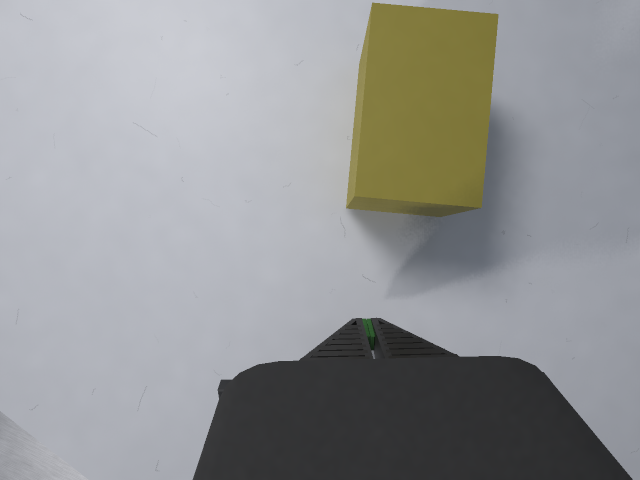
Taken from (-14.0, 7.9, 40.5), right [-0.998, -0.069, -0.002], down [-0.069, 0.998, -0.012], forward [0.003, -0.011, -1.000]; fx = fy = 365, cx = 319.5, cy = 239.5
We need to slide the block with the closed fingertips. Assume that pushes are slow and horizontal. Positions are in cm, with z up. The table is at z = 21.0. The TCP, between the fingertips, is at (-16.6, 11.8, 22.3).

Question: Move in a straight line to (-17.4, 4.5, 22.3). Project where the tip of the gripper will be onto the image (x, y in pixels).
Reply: (393, 179)

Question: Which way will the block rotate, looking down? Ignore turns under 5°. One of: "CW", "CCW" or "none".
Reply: none
